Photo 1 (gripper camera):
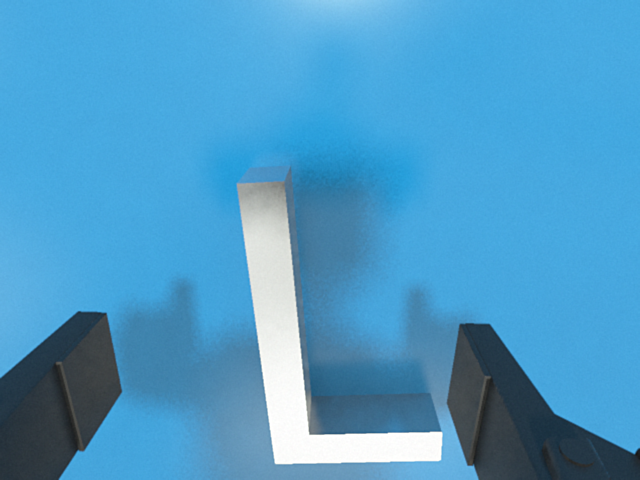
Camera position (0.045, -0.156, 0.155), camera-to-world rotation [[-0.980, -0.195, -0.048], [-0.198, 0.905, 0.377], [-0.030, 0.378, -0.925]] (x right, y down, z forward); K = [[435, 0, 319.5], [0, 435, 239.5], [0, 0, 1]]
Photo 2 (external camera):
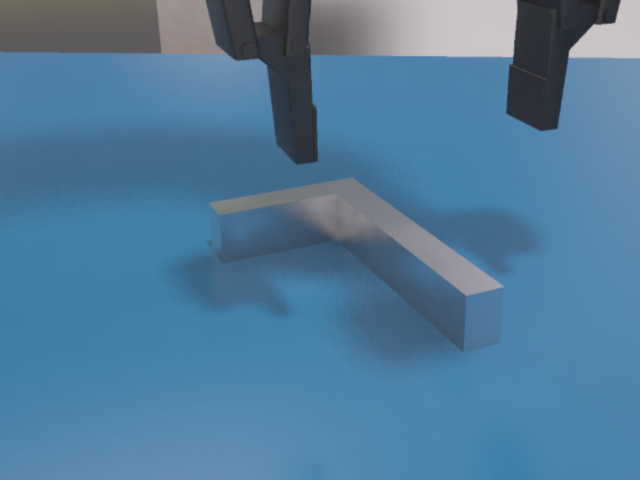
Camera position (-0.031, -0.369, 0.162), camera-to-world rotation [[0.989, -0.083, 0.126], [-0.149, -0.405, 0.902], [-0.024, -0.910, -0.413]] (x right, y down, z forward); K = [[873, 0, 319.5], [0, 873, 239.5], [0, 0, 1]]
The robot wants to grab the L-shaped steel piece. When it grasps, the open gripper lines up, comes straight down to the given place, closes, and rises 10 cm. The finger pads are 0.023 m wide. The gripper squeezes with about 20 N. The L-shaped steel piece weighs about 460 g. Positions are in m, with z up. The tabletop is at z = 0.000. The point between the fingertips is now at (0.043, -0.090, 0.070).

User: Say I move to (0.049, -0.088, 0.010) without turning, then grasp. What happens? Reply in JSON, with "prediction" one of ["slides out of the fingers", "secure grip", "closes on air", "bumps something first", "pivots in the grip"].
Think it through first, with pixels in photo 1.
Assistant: Open fingertips: (175, 253) and (395, 259)
Their height above the table: 0.010 m
Way in: clear.
The fingers overlap it by 0.012 m from their tips.
Width at the pads: 0.015 m
Once gripped, the pads press on it head-on.
Weight: about 460 g
Center of mass: (312, 358), 0.047 m horizontally from the middle of where it's gripped
The pads can hold that.
Answer: {"prediction": "secure grip"}

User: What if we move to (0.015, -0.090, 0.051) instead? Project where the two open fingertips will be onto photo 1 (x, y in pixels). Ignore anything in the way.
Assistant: (244, 330) and (532, 339)

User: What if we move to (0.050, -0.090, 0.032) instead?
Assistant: (150, 277) and (403, 284)
